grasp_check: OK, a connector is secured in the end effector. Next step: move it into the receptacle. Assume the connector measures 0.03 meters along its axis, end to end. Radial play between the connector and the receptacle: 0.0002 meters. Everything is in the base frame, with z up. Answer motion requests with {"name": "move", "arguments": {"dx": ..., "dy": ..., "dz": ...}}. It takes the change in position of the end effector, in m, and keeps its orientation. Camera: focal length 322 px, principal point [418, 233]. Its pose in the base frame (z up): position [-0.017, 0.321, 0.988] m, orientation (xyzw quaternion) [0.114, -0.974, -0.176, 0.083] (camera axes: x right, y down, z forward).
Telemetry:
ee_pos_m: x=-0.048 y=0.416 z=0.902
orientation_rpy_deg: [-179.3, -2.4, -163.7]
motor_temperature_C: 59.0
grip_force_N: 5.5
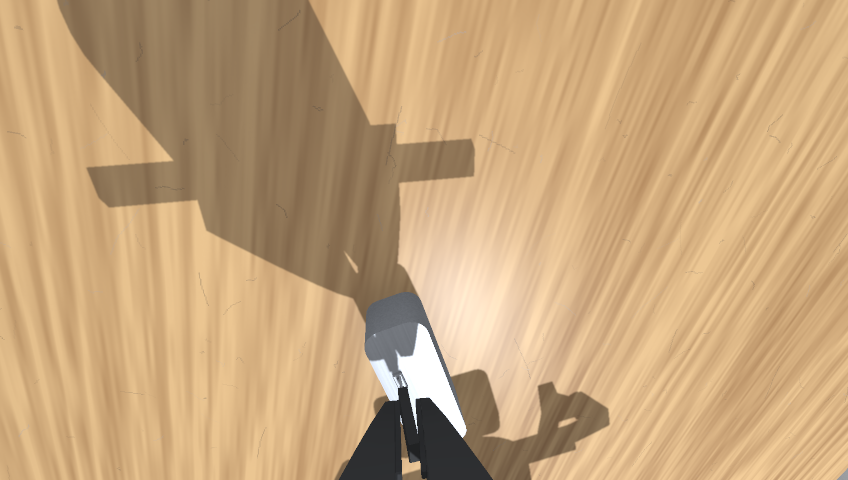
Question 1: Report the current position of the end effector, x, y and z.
x=-0.048 y=0.416 z=0.902
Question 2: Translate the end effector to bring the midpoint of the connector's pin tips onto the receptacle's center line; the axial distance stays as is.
{"name": "move", "arguments": {"dx": -0.001, "dy": 0.002, "dz": 0.000}}
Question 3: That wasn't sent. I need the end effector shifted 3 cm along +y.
{"name": "move", "arguments": {"dx": 0.000, "dy": 0.030, "dz": 0.000}}
